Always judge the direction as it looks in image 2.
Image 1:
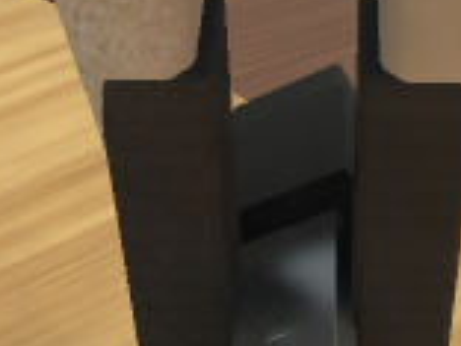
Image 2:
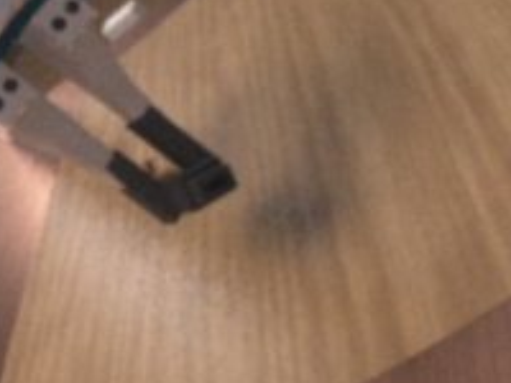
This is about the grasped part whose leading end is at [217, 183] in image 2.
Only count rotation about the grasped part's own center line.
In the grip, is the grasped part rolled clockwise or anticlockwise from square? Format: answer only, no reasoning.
Clockwise
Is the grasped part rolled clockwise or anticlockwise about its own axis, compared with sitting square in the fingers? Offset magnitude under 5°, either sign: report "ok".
Clockwise
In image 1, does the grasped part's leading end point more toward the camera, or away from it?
Away
